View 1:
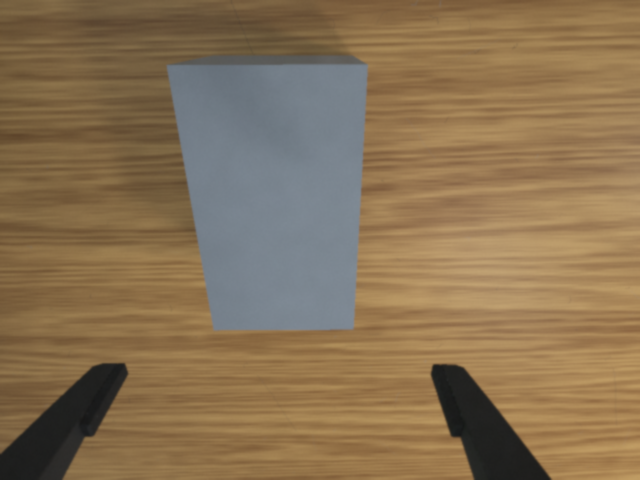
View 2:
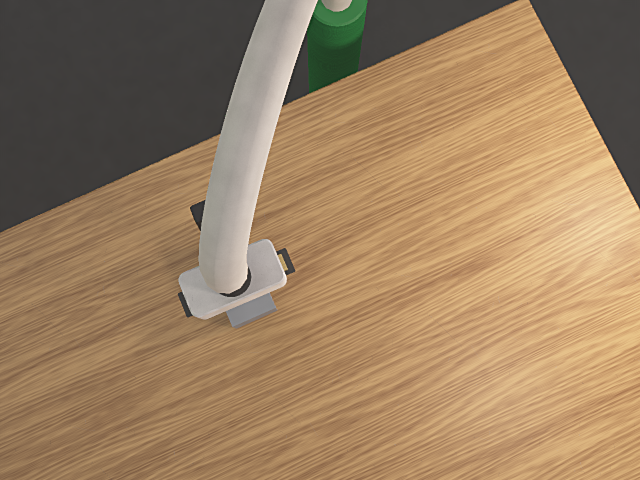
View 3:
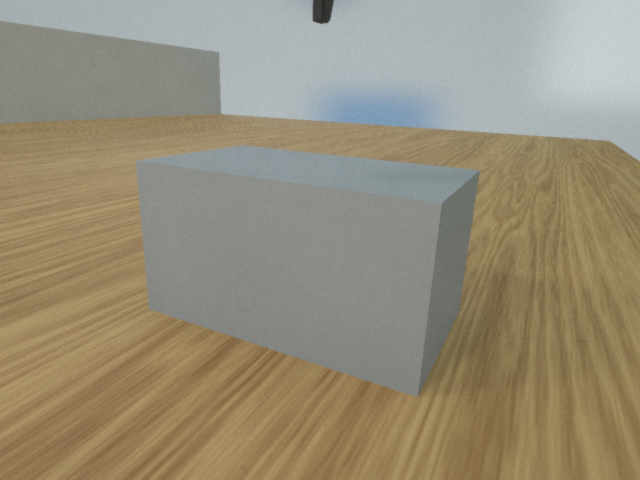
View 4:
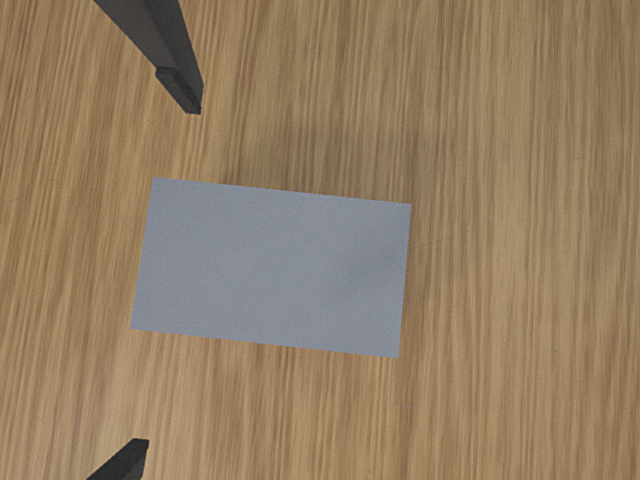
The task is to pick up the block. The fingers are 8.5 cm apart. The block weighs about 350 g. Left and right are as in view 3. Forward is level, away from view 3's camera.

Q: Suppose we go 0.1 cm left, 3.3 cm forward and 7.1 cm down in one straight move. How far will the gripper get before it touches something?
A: About 5.9 cm
